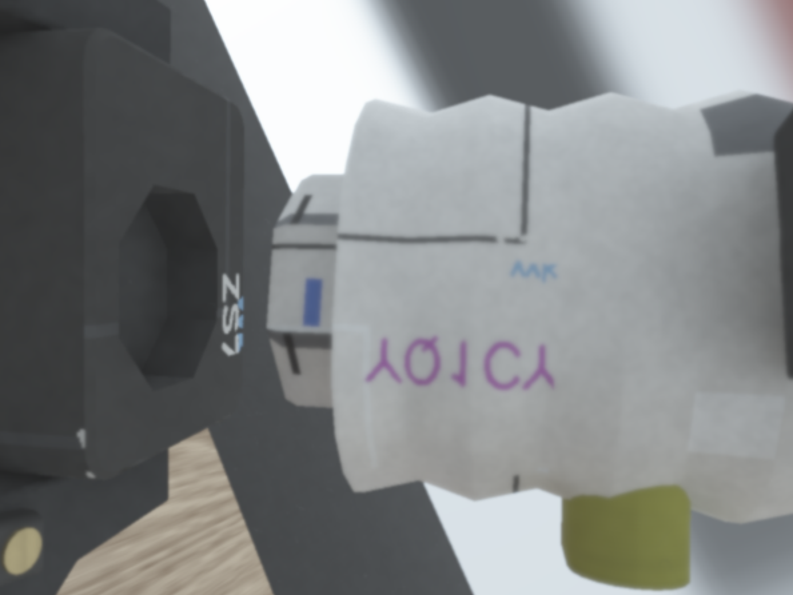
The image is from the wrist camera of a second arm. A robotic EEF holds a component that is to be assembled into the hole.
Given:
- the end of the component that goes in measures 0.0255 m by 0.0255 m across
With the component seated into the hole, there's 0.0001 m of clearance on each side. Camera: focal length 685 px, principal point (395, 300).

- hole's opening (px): (174, 287)
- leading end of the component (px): (307, 293)
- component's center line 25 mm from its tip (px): (524, 299)
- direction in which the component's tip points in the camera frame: [-0.98, -0.03, 0.18]
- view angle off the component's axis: 72°
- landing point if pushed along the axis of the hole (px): (147, 288)
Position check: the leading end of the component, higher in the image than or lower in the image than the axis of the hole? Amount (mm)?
0 mm
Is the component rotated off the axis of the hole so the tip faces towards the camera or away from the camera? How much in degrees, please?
0°
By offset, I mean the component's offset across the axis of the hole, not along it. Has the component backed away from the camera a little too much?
No
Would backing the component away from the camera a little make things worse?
No
